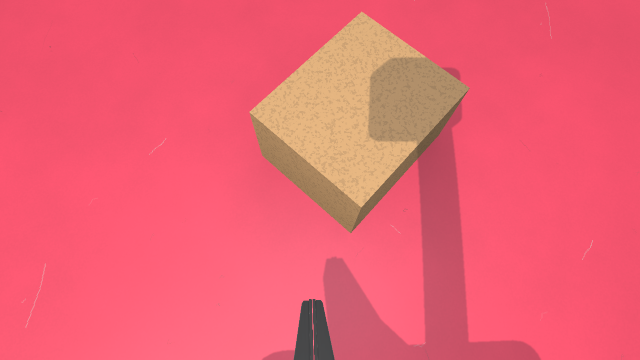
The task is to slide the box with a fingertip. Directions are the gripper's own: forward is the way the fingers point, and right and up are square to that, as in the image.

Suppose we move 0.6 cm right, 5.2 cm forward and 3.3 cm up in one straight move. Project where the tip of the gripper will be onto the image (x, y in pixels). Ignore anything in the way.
(323, 130)

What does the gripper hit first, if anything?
The box

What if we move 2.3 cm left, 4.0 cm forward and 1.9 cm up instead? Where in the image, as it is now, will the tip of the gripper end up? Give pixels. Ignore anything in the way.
(246, 184)

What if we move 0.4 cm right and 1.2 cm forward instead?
(324, 277)
